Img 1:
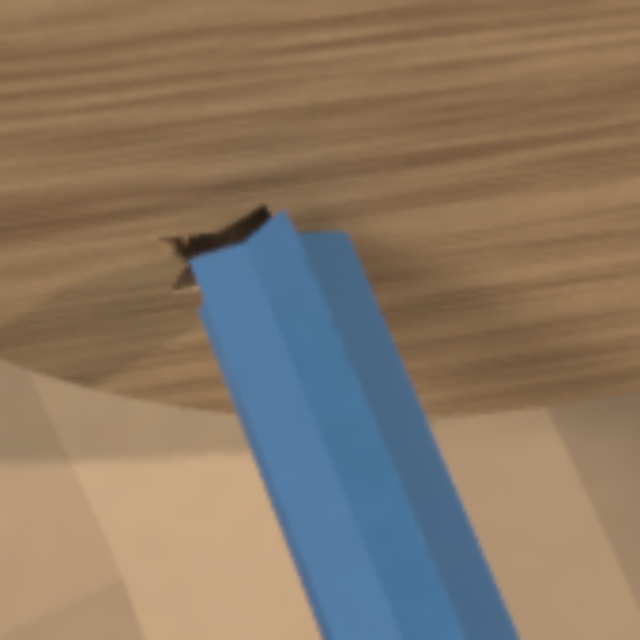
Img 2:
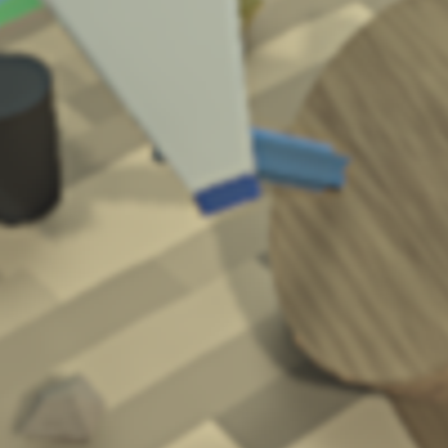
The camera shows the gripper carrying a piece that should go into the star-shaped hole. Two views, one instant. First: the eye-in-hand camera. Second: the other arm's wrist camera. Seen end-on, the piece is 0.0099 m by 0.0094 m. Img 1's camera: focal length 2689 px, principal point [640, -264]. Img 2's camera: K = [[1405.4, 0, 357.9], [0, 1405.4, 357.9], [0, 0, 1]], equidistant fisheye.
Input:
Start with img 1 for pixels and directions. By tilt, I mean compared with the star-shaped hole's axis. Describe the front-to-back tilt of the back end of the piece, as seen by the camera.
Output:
Leaning toward the camera
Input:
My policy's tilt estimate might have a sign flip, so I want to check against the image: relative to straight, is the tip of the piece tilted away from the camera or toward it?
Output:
The tip is tilted away from the camera.
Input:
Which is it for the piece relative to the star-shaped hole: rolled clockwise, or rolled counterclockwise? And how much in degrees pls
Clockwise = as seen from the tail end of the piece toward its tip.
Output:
Clockwise, 3°
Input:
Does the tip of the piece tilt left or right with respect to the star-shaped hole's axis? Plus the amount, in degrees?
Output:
Left, 15°
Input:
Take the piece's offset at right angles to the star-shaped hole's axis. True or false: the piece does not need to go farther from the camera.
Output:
False
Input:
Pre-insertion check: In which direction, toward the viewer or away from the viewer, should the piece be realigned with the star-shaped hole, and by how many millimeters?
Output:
Away from the viewer, 2.2 mm
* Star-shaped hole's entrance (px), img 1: [243, 256]
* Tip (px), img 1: [260, 257]
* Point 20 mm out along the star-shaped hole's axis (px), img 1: [267, 578]
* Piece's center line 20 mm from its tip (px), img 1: [380, 556]
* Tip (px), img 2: [332, 170]
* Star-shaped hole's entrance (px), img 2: [329, 176]
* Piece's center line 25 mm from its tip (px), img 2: [256, 154]
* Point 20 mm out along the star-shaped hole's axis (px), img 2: [257, 148]
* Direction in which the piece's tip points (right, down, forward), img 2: [0.57, 0.02, 0.82]
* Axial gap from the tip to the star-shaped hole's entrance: 1.4 mm
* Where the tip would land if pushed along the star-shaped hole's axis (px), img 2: [337, 171]
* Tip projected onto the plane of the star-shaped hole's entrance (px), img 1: [259, 236]
